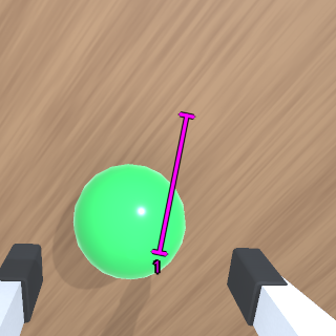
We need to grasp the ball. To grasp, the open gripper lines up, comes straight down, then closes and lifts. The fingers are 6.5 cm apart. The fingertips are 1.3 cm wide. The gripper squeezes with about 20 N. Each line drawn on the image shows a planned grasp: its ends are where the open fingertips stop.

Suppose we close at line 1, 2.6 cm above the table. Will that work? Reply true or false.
false
